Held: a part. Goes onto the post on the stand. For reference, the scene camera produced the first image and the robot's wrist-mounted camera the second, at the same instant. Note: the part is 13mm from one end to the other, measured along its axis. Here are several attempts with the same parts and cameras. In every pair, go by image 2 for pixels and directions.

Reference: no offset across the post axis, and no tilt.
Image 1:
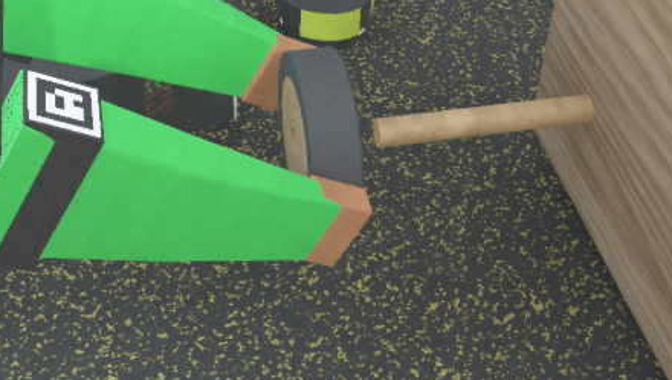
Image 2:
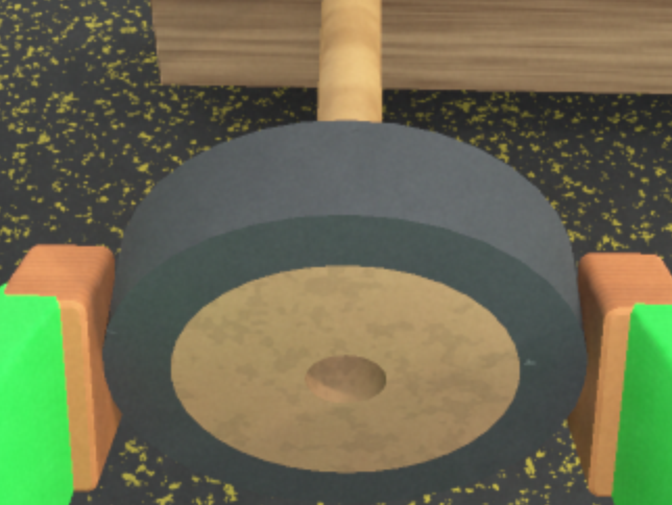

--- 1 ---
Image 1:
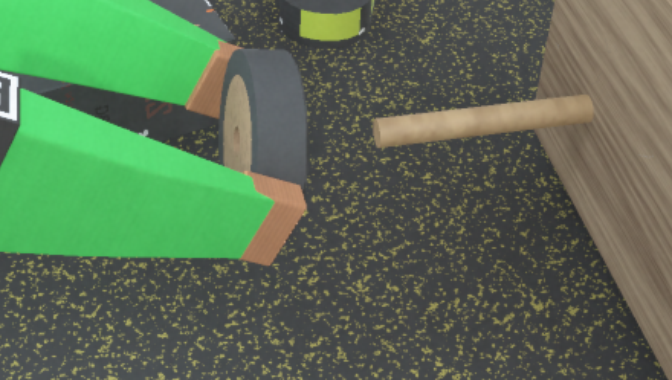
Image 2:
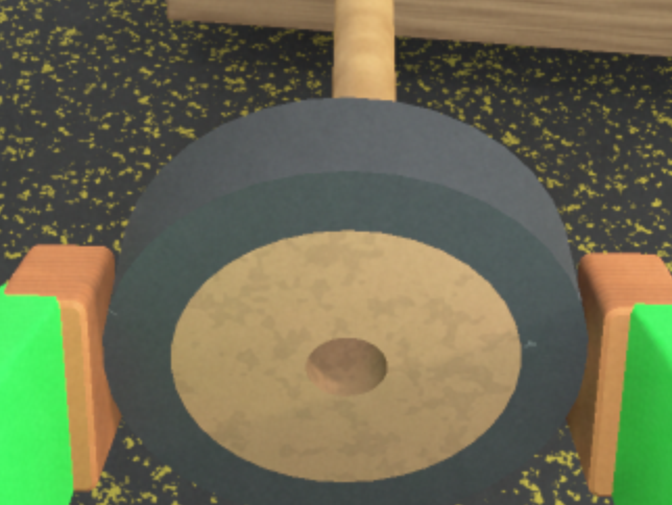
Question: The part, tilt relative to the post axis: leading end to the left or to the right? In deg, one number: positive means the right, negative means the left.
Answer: -1
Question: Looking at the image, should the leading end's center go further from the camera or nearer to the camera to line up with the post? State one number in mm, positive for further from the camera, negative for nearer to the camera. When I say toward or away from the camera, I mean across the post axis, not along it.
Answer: -0.6
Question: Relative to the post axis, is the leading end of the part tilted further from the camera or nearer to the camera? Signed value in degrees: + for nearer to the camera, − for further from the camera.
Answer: -9

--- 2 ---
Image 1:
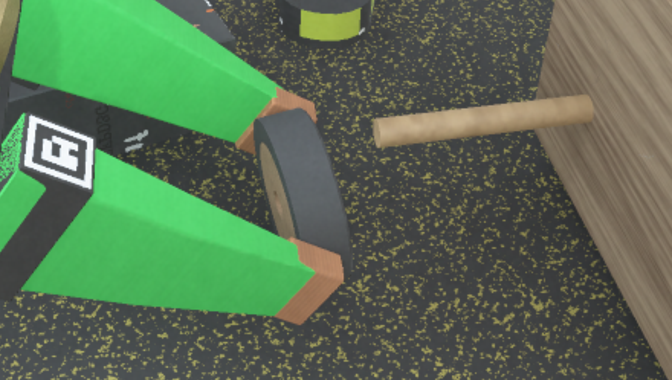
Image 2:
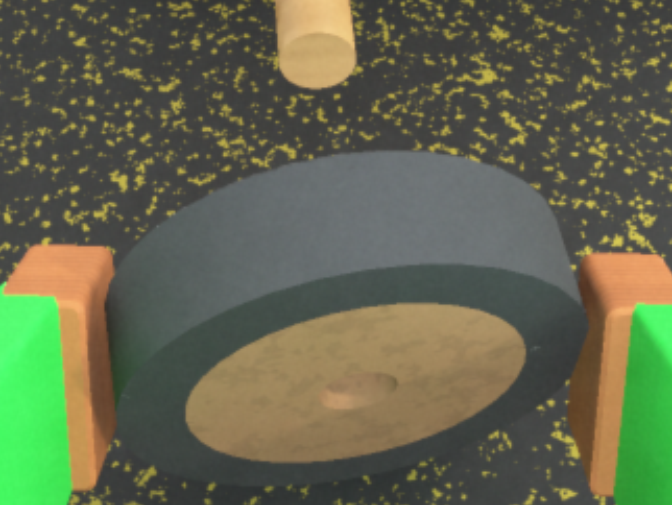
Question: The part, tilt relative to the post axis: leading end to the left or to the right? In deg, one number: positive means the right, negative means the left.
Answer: -6
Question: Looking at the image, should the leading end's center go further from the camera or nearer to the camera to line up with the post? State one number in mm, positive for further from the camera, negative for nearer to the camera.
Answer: -19.5
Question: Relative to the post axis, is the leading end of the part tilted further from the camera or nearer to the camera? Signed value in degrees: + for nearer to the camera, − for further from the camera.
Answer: +6

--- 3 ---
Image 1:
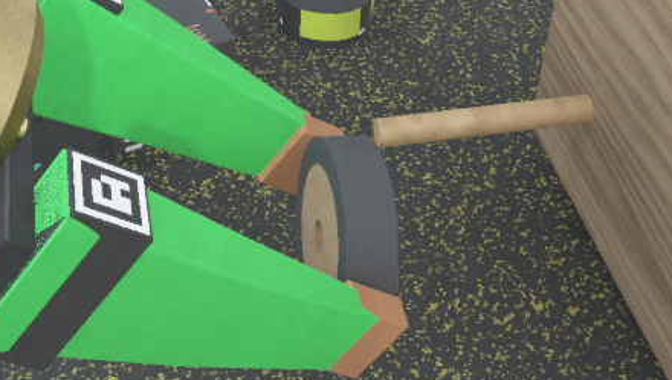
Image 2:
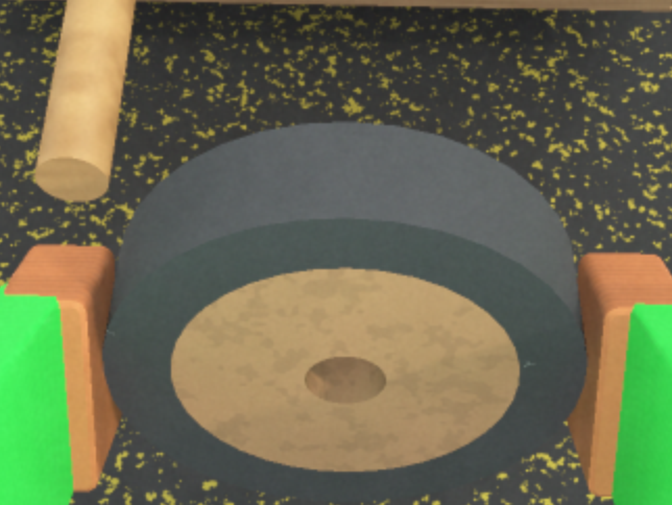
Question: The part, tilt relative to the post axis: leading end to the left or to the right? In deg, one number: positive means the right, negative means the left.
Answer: +1
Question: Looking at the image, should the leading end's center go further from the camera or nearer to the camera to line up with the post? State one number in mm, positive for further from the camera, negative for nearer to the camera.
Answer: -1.3
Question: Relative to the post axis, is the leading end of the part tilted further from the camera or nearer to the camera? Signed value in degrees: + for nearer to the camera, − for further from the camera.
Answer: -7

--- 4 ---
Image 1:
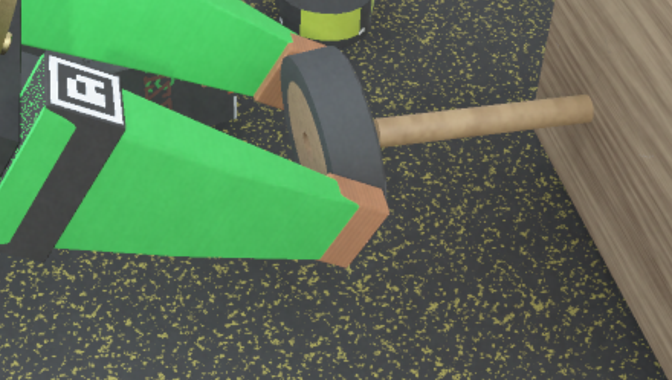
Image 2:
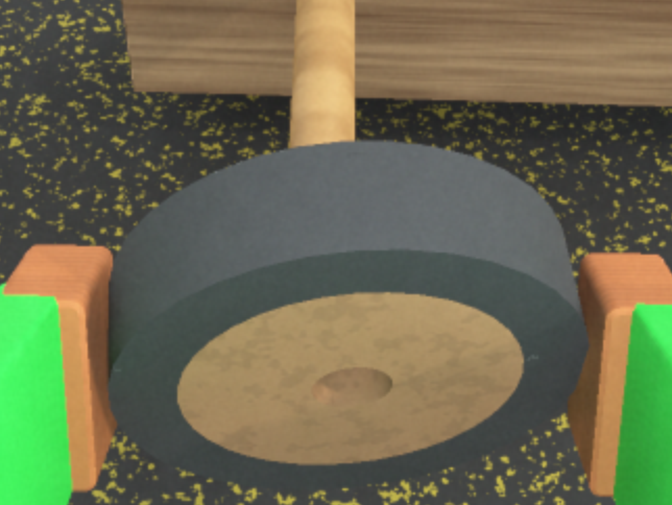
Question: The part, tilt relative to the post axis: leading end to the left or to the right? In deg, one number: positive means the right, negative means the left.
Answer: -6
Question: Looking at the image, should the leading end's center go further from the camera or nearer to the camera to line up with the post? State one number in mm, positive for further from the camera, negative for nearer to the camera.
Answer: +2.6
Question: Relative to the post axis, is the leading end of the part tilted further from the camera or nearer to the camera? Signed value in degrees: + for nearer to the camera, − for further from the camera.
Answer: +5
